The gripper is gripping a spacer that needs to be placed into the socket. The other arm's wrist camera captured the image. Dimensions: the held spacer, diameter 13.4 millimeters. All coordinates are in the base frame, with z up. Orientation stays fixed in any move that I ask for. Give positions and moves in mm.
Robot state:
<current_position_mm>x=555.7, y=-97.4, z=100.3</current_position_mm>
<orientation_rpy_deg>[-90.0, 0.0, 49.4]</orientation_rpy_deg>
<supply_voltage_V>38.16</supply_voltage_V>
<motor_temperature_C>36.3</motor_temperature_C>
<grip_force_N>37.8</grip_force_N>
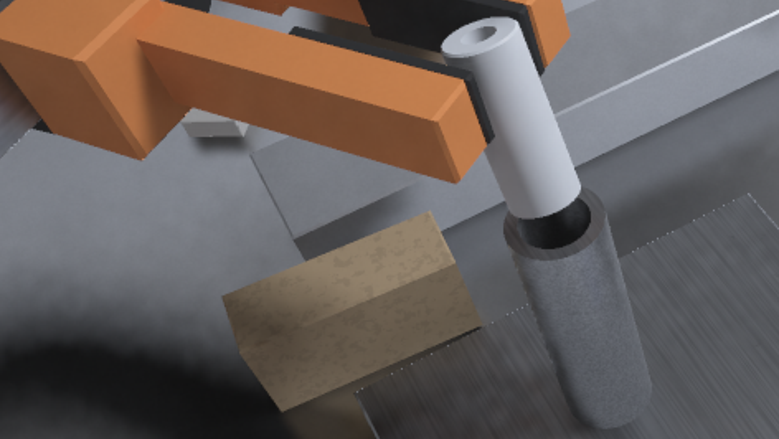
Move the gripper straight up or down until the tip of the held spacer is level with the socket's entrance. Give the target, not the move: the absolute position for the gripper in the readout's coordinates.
x=555.7, y=-97.4, z=89.0
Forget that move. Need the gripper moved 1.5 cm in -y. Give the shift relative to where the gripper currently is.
x=0.0, y=-15.0, z=0.0
